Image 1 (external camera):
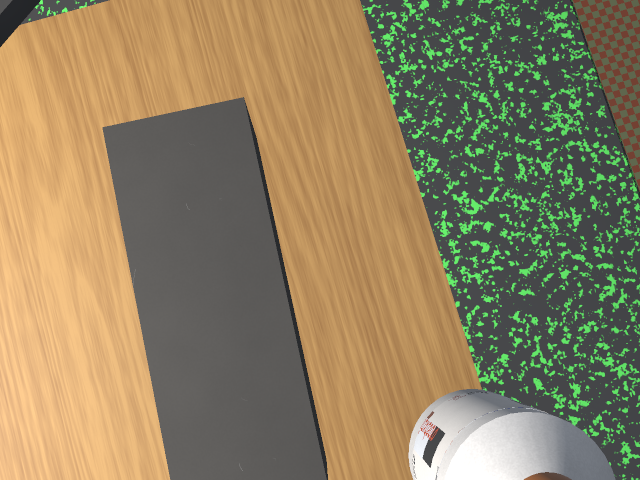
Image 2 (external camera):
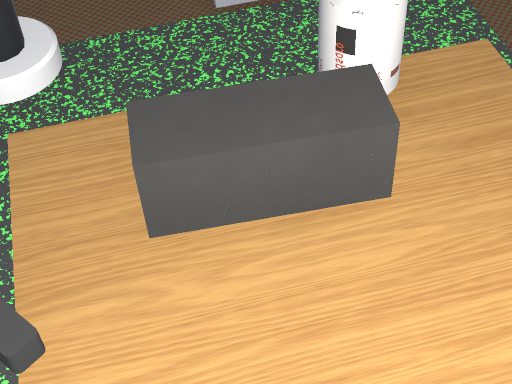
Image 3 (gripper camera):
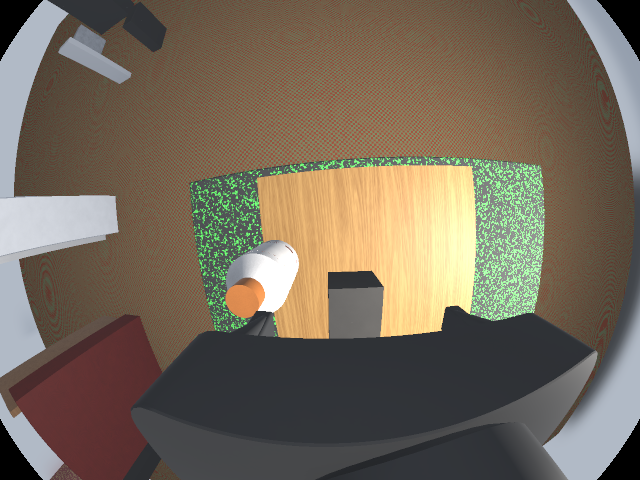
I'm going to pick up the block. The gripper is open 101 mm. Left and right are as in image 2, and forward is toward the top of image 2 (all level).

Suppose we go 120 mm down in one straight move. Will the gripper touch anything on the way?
Yes.
